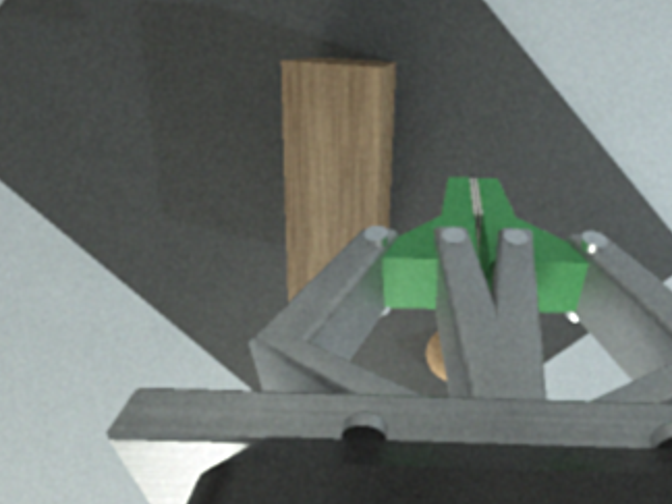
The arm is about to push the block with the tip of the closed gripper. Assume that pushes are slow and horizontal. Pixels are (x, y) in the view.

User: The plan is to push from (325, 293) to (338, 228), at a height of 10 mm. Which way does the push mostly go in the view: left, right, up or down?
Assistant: up

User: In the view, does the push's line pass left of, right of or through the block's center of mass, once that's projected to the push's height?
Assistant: Through it

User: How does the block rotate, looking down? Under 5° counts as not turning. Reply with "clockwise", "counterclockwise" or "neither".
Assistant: neither
